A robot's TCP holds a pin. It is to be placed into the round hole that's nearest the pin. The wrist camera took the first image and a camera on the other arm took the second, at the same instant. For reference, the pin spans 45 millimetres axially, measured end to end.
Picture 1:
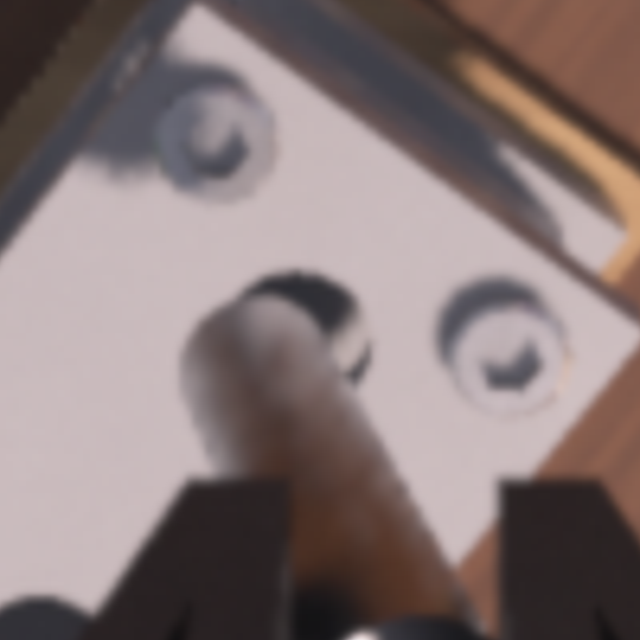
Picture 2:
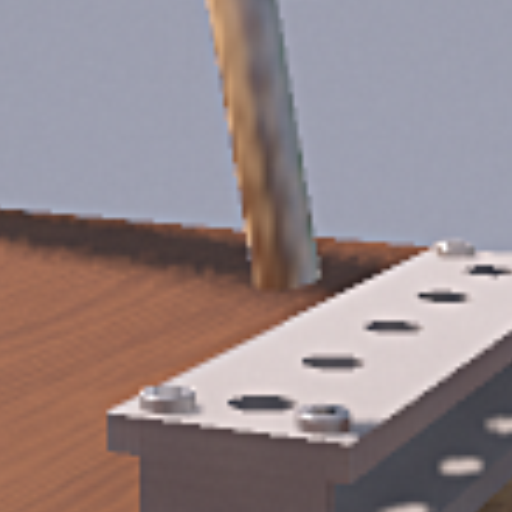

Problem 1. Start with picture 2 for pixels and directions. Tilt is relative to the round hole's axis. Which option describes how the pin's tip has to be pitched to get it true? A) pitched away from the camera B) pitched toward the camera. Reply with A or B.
B
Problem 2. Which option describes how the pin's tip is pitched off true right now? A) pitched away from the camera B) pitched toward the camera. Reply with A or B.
A
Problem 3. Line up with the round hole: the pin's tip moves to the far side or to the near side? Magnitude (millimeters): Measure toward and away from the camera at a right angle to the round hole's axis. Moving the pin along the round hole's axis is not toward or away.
3.3 mm to the far side
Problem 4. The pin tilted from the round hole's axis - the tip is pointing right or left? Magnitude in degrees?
10 deg right
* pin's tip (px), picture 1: (254, 370)
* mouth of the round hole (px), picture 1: (296, 343)
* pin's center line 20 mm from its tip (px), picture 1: (318, 500)
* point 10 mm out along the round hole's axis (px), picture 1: (291, 401)
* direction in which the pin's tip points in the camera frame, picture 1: [-0.19, -0.28, 0.94]
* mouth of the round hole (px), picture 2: (263, 403)
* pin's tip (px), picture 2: (287, 280)
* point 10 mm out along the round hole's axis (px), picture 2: (264, 324)
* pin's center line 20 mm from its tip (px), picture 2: (260, 114)
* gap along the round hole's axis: 16.1 mm
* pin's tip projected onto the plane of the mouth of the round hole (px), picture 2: (284, 411)
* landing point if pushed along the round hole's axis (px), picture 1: (264, 277)
